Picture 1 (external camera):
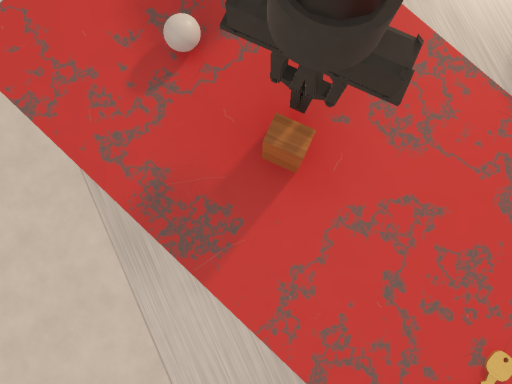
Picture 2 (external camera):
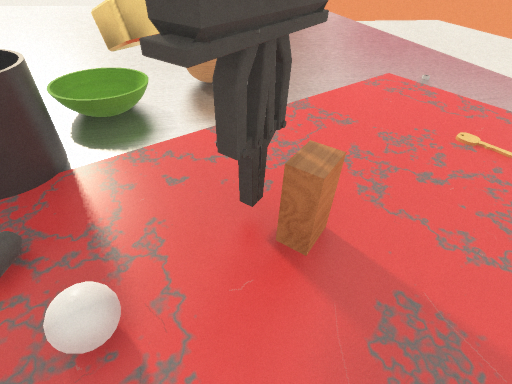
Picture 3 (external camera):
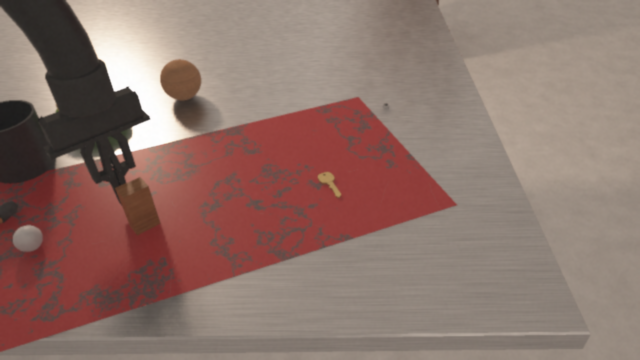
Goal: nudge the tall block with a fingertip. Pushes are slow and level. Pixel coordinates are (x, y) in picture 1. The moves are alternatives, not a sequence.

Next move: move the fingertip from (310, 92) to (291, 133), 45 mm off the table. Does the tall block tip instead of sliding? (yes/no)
yes

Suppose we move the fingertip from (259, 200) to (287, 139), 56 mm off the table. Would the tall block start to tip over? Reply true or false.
true
